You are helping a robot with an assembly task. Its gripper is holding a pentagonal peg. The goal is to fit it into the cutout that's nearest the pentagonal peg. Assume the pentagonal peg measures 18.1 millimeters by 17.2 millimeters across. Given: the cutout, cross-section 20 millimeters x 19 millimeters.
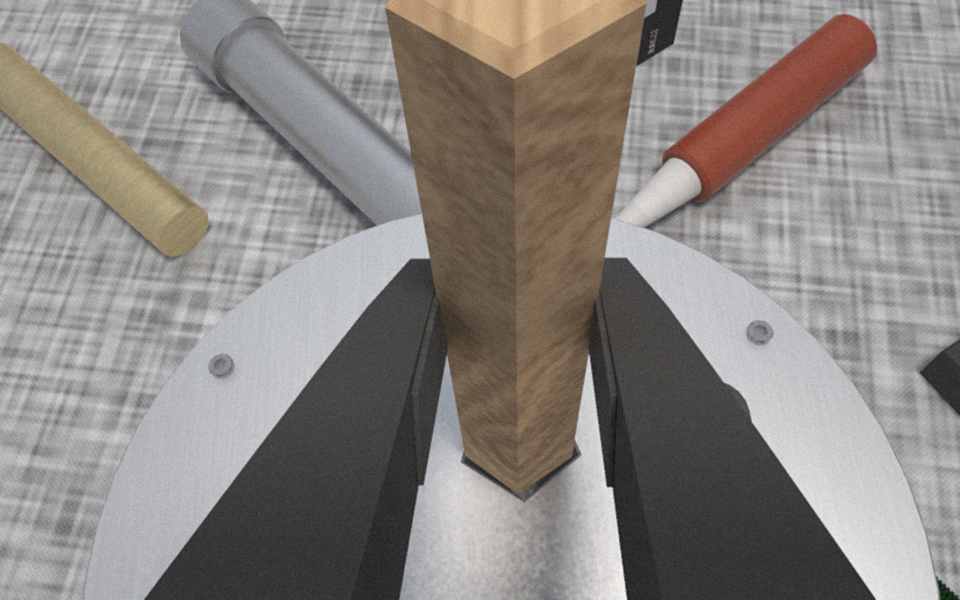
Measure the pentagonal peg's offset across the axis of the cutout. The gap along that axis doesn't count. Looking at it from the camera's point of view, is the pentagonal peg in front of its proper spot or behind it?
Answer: front
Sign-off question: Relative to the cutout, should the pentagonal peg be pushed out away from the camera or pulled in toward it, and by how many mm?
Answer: Out away from the camera, 1 mm
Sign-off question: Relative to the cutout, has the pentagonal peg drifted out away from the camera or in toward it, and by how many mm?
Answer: In toward the camera, 1 mm
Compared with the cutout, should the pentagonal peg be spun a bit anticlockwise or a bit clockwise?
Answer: anticlockwise
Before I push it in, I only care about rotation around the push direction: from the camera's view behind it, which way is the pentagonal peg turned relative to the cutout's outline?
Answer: Clockwise
